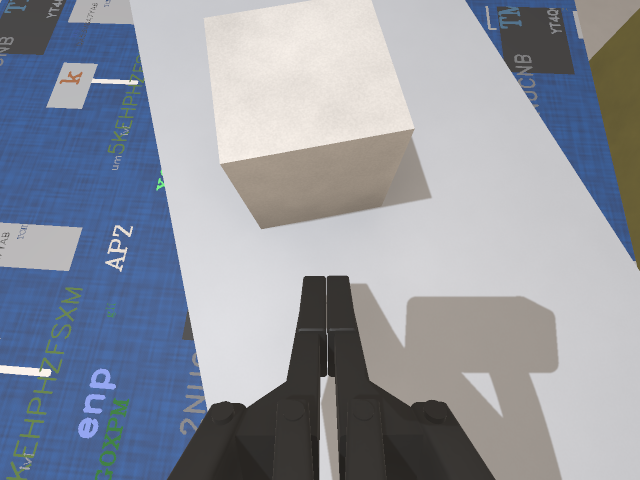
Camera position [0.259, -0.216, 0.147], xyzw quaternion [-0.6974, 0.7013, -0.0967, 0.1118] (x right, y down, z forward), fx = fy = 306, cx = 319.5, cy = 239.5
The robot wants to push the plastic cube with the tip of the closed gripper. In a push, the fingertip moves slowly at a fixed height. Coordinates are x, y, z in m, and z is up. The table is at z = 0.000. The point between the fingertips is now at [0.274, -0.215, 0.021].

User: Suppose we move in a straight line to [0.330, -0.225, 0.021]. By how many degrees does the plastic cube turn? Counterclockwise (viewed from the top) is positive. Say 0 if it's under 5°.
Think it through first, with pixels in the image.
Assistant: The push goes from [326, 295] to [346, 172].
In the image, it goes mostly up.
The center of mass is at [306, 127]. Projected to the push's height, it's at [308, 141].
The push's line passes right of the center of mass.
Pushing up, right of the center of mass, turns it counterclockwise.
Answer: 13

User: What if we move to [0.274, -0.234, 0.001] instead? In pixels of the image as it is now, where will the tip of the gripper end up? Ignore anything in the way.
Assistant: [365, 300]

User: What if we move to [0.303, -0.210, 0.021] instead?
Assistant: [313, 227]

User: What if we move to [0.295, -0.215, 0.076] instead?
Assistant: [325, 190]
